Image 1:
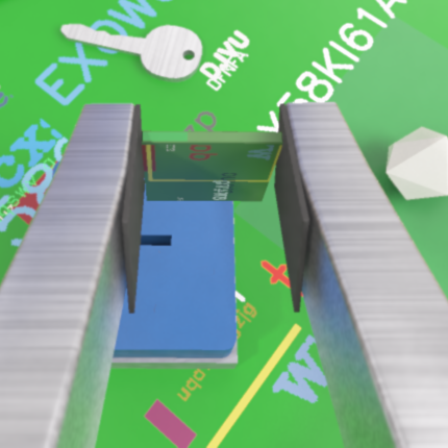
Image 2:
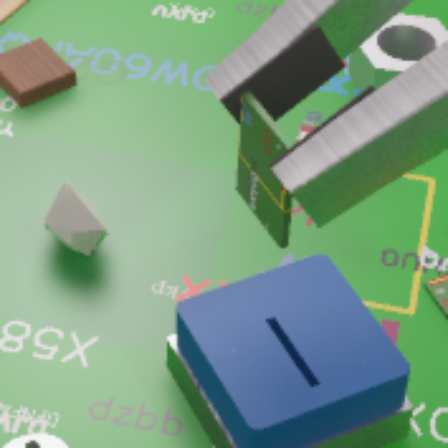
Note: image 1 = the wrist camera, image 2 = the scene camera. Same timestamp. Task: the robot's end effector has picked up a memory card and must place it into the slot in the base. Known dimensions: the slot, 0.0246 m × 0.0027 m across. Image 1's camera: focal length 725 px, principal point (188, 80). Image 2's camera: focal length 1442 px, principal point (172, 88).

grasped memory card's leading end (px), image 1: (204, 196)
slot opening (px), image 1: (121, 240)
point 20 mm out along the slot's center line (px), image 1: (114, 214)
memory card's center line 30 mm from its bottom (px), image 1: (211, 141)
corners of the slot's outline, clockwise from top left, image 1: (71, 234), (171, 234), (171, 245), (70, 245)
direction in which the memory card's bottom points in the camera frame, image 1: [-0.02, 0.46, 0.89]
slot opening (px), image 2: (292, 351)
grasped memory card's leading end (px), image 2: (261, 218)
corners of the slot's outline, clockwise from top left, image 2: (265, 319), (274, 316), (320, 384), (311, 387)
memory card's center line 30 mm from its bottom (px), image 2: (268, 126)
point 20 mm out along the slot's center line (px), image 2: (297, 298)
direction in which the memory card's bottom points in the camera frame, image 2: [-0.02, 0.79, 0.62]
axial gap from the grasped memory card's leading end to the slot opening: 30.6 mm
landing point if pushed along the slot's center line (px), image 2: (255, 300)
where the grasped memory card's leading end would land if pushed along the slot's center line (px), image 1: (201, 238)
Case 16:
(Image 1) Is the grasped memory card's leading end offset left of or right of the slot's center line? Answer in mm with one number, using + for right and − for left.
+19.5
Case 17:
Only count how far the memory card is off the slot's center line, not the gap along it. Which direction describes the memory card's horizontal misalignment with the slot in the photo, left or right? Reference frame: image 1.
Right
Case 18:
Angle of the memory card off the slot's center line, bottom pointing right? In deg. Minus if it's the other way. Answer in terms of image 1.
-1
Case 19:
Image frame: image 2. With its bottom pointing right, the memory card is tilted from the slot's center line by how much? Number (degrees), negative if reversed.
0
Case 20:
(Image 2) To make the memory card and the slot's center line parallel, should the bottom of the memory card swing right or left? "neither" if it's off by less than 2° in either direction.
neither
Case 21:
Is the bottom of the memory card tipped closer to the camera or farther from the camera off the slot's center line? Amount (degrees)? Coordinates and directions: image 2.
closer, 1°
